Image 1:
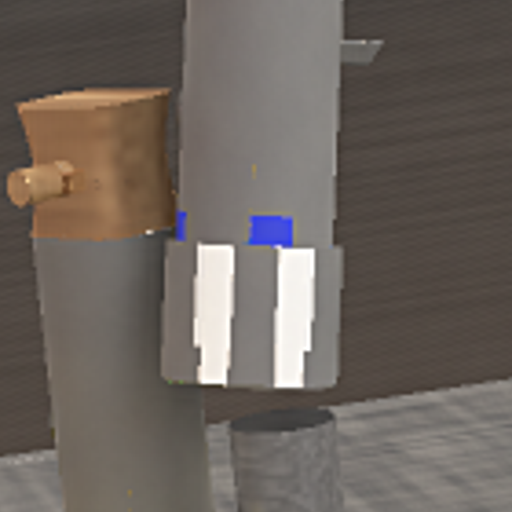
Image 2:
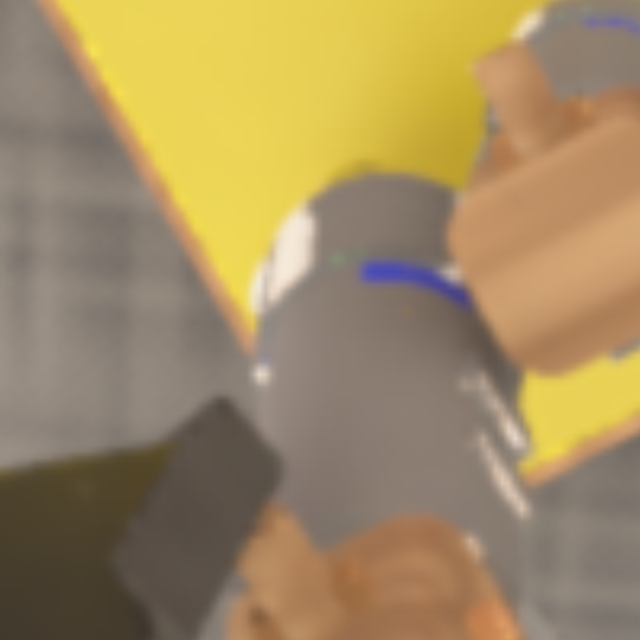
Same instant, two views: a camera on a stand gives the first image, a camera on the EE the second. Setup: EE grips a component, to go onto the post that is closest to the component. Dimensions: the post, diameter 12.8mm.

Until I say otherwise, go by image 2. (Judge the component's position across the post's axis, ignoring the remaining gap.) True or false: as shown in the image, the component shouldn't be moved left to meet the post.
False
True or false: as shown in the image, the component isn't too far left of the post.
True
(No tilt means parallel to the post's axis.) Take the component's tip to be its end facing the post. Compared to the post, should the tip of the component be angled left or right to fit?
Right.
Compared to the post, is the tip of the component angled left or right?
Left.
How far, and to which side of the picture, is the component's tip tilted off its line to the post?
4° to the left
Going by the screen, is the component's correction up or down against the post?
The correction is down on the screen.
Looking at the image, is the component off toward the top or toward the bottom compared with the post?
It's off toward the top of the image.
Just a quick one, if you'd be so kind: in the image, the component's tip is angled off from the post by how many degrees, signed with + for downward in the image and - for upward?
-10°
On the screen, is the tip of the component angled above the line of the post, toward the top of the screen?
Yes
